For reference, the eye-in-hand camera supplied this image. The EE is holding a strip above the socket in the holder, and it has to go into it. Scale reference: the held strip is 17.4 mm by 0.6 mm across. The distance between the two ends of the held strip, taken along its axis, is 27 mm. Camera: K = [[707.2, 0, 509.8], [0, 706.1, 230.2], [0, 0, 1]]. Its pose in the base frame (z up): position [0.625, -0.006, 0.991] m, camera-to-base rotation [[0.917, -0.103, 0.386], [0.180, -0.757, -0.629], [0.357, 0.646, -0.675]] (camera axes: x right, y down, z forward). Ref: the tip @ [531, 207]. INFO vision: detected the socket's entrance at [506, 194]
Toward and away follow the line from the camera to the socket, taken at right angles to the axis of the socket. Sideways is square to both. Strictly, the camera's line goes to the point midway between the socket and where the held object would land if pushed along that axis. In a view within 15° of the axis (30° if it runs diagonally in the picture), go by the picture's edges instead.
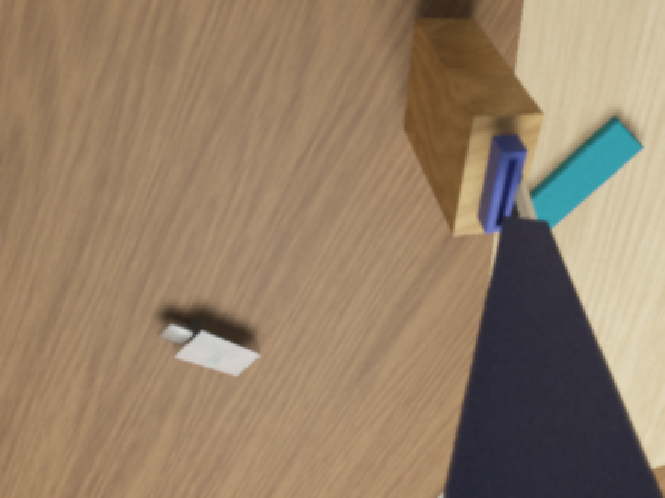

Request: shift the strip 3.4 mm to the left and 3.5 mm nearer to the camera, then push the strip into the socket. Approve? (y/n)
No. Tilt the strip's tail end 25 deg to the right and 19 deg further from the camera, pivoting on its tip. Twist it 25 deg clockwise, as seen from its tail end. Then make that move, and push it straight in.
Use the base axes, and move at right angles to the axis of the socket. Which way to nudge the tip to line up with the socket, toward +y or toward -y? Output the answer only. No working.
+y
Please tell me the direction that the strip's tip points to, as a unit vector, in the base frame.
[0.52, -0.01, -0.86]
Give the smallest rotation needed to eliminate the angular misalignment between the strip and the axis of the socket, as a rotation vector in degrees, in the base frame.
[1, 31, 0]
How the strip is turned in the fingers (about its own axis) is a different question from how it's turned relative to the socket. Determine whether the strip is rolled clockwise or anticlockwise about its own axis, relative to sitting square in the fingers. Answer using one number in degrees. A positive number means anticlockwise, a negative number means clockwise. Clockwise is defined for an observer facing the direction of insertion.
25
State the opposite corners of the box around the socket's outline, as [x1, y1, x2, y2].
[495, 159, 517, 226]
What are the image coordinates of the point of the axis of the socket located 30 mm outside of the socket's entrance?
[560, 288]
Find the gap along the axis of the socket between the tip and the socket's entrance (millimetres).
4.1
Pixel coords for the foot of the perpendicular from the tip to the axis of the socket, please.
[512, 205]
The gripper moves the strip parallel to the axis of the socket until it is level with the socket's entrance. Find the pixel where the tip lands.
[524, 195]
